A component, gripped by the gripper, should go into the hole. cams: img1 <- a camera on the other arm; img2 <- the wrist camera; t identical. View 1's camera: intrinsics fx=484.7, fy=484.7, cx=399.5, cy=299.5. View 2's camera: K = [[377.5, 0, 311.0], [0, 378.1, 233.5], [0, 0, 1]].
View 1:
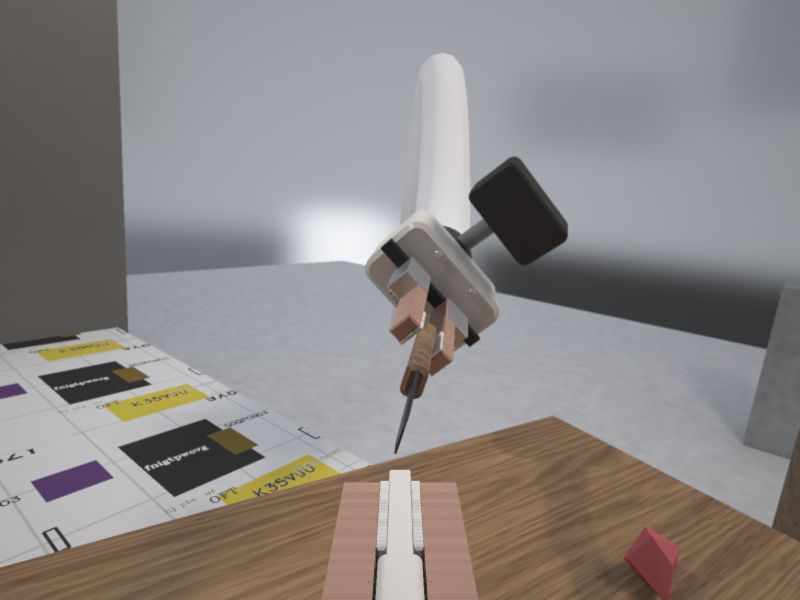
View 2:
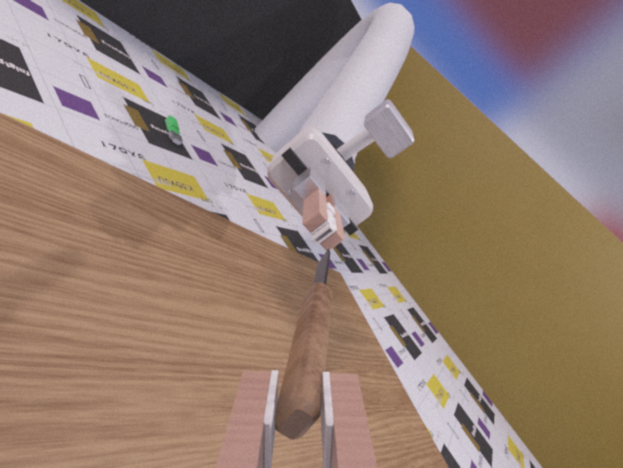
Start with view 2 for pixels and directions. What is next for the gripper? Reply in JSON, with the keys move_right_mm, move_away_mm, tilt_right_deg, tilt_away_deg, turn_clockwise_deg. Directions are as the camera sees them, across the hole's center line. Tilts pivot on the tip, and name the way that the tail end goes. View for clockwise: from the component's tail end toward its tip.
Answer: {"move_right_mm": -0.1, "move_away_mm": -0.1, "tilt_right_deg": 5, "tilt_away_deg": 5, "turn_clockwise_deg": 17}
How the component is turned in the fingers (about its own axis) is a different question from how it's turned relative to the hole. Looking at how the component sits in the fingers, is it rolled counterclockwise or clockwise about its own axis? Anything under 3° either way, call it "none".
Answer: Clockwise
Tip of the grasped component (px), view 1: (399, 441)
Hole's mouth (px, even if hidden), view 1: (400, 496)
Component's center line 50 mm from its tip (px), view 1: (414, 380)
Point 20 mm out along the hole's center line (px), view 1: (400, 452)
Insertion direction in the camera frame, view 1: [0.00, 0.22, -0.98]
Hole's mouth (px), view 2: (323, 235)
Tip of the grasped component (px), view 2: (324, 254)
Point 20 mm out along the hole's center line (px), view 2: (324, 249)
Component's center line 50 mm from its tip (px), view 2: (317, 298)
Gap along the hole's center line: 26.5 mm
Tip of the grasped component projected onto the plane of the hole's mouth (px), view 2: (323, 235)
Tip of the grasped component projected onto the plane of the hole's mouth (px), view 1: (399, 496)
